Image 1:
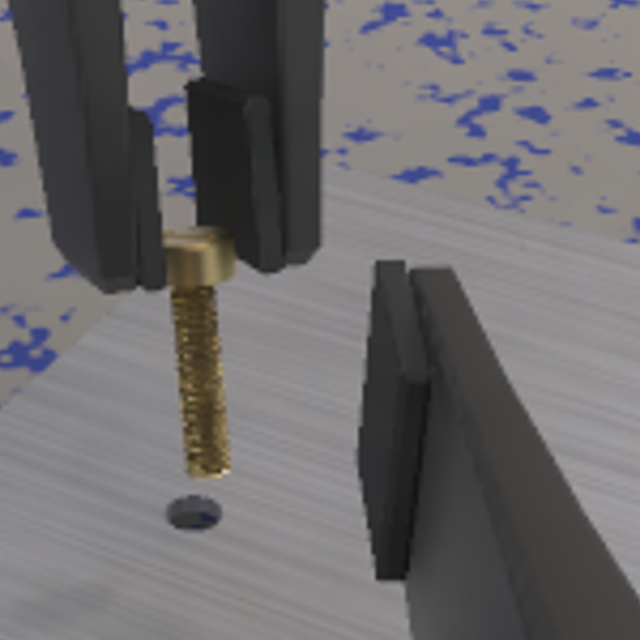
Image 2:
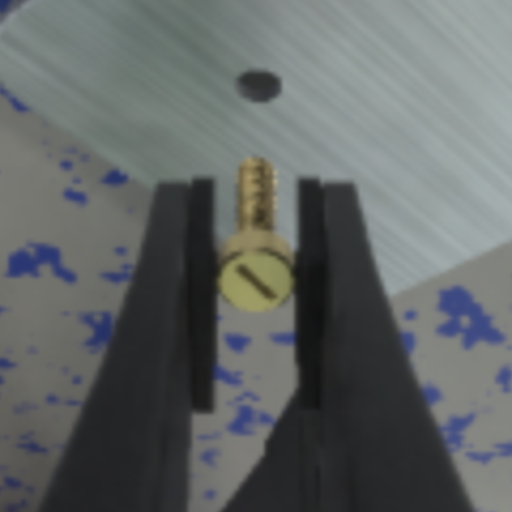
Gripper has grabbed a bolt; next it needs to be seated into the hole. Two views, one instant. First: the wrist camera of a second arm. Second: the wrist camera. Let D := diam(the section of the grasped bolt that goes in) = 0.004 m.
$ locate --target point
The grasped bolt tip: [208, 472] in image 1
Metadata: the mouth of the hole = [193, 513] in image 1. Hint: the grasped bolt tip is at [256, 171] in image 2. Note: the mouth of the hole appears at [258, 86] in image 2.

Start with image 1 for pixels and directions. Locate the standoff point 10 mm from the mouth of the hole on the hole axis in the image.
[191, 421]
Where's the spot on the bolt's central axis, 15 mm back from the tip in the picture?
[193, 299]
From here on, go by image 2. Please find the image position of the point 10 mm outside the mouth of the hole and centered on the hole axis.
[255, 156]
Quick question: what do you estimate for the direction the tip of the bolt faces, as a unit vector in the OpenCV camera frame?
[0.00, -0.59, 0.81]
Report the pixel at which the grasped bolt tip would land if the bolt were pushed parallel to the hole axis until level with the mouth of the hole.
[258, 116]
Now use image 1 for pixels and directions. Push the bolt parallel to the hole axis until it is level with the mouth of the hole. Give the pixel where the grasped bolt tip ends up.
[209, 546]
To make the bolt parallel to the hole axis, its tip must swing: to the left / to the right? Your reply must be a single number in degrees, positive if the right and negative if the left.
-4
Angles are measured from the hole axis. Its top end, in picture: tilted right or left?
left
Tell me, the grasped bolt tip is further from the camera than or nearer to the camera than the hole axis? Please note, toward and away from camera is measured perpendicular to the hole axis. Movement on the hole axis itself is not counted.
Nearer
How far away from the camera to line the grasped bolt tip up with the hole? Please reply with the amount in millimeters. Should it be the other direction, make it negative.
4.6
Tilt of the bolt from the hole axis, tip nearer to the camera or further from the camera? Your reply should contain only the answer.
Nearer
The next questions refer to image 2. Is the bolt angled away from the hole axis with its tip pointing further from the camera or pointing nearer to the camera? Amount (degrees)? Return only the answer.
19° further
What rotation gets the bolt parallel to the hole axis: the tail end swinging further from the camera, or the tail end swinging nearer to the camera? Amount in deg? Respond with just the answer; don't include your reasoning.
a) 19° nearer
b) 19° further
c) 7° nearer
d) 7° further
b
